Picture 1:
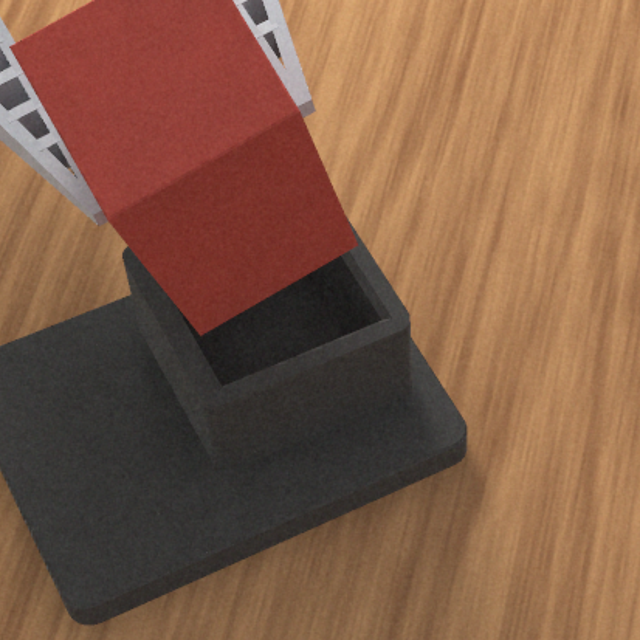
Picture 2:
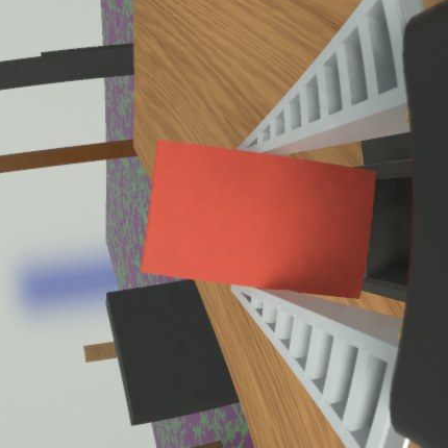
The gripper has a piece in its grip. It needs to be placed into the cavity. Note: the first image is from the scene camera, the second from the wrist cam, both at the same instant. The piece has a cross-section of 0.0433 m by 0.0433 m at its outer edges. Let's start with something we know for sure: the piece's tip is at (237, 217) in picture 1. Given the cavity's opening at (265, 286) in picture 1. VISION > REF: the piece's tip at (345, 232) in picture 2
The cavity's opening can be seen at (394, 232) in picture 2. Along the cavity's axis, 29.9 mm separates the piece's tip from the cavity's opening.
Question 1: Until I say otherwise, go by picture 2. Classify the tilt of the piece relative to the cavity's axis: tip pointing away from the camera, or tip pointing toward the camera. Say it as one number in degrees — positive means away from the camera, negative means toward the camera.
-12

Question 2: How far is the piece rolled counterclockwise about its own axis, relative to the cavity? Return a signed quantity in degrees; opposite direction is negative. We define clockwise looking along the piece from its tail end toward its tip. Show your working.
Across its tip, its midline runs from (336, 287) to (350, 177)
Matched to the cavity, that would run from (336, 287) to (351, 177)
So it's rolled about 1° counterclockwise
=> +1

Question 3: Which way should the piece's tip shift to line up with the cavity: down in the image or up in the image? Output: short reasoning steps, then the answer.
Tip at (345, 232), cavity at (394, 232)
Gap along the axis ≈ 29.9 mm
Pushed straight in, it lands at (393, 221)
Its miss has a component of 11.5 px up in the image
Scale that way ≈ 2.42 px/mm
Offset = 11.5 / 2.42 = 4.8 mm
=> down

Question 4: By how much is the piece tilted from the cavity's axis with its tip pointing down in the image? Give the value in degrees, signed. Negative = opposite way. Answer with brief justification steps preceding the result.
Tip at (345, 232)
50 mm back along its center line: (228, 216)
If it were straight, that would be at (238, 255)
The difference has a component of 41.1 px up in the image
At about 2.81 px/mm, that's 41.1 / 2.81 = 14.6 mm
Its tail end leans asin(14.6 / 50) = 17° that way, so its tip points down in the image
=> +17
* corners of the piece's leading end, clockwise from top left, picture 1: (120, 190), (271, 105), (356, 245), (201, 333)
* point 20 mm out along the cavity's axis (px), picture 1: (258, 236)
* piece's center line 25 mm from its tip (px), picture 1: (214, 179)
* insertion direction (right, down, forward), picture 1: [-0.04, 0.54, 0.84]
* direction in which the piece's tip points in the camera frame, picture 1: [0.05, 0.22, 0.97]
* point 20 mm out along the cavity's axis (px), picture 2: (363, 240)
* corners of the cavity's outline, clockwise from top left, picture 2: (358, 180), (428, 175), (431, 293), (363, 277)
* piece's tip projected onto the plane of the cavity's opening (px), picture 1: (248, 293)
